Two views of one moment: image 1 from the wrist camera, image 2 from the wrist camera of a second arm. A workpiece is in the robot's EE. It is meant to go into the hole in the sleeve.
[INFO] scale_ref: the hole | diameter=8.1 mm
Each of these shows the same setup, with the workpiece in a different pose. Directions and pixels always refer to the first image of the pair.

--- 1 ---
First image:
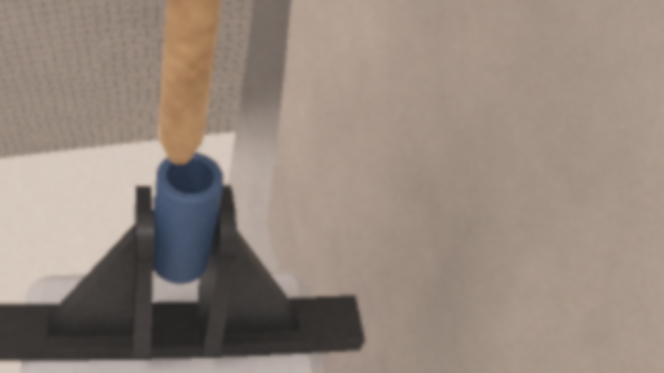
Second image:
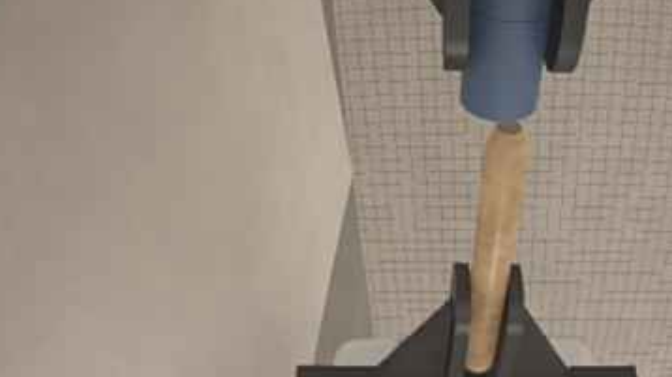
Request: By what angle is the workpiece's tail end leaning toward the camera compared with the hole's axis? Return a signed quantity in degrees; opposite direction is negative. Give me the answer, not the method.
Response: 0
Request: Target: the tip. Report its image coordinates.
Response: (179, 154)
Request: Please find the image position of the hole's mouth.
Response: (190, 174)

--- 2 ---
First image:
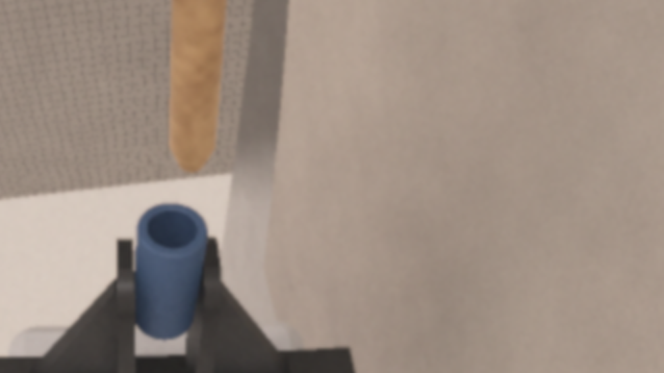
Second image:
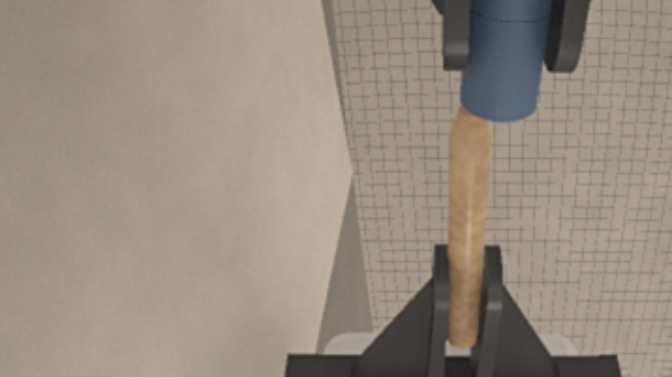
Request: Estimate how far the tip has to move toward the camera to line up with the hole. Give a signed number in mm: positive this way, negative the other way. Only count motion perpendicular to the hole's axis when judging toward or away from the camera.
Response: 8.4
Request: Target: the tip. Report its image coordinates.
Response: (191, 163)
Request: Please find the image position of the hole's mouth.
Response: (172, 227)
